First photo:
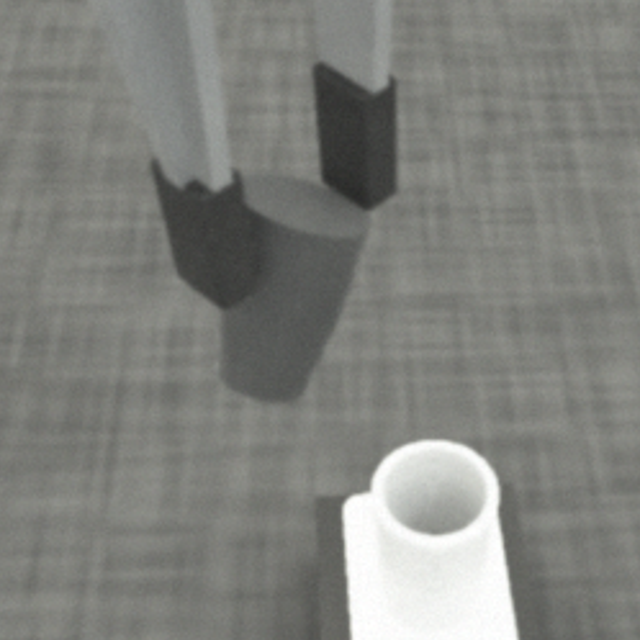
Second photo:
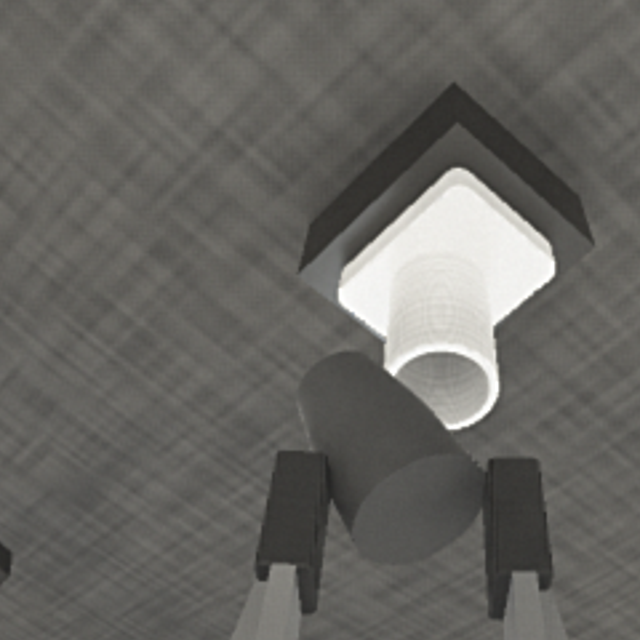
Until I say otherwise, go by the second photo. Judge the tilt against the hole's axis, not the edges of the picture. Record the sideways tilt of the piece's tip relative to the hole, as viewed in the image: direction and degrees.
Left, 26°
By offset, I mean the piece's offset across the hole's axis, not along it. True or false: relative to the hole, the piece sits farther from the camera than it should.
False
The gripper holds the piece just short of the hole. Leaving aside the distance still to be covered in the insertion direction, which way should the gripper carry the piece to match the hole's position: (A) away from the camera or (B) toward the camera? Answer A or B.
A
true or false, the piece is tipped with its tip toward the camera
false
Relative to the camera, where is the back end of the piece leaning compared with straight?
Toward the camera
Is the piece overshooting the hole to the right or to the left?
left
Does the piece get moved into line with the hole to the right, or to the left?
right
